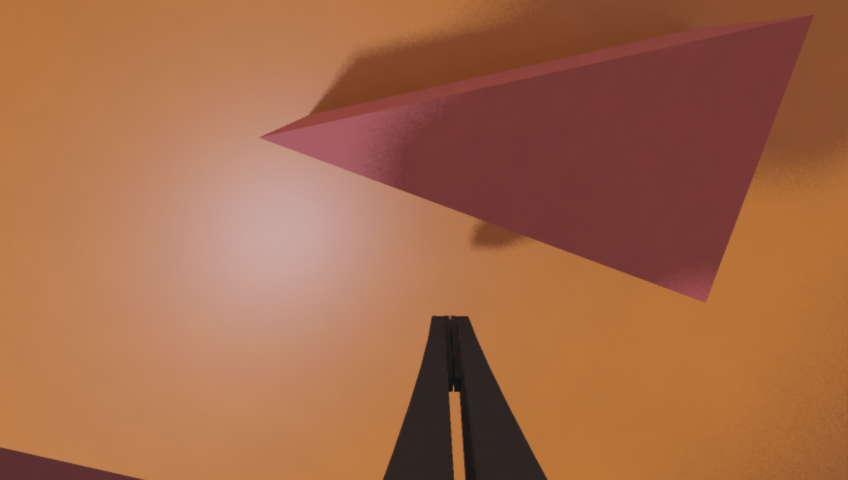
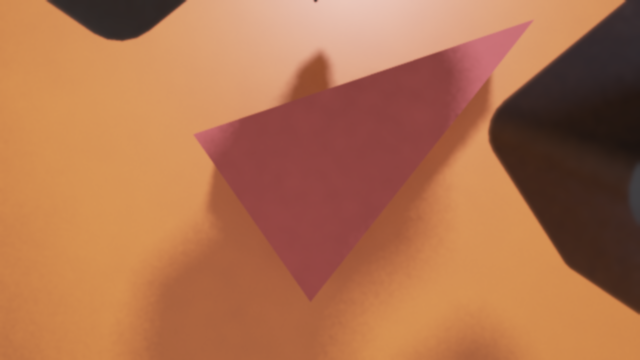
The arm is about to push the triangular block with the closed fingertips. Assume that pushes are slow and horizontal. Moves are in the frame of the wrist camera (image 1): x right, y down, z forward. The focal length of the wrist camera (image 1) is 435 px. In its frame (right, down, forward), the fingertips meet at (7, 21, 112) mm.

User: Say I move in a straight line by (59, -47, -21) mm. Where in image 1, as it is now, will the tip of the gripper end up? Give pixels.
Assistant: (735, 119)

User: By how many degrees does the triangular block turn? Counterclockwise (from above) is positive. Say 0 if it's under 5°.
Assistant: 41

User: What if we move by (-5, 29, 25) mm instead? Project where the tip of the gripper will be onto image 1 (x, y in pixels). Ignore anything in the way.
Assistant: (430, 400)

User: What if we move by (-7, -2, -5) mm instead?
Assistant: (421, 316)

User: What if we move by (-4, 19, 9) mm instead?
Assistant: (432, 384)

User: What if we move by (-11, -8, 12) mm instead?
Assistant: (409, 284)

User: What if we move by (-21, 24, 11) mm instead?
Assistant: (372, 400)

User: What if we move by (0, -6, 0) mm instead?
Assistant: (449, 297)

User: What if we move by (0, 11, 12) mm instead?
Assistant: (447, 353)
